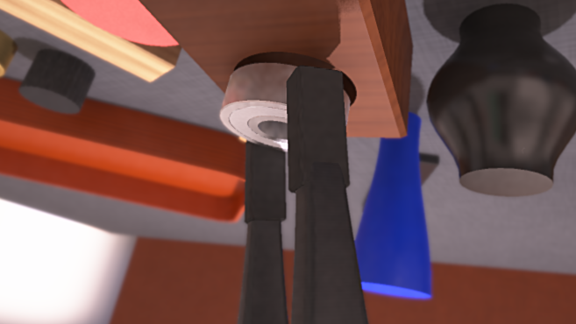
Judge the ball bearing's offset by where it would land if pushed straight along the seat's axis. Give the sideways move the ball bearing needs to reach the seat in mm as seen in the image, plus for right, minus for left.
+1 mm
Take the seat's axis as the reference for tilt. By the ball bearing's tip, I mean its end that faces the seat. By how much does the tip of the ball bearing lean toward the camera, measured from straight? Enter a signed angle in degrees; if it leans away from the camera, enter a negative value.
2°
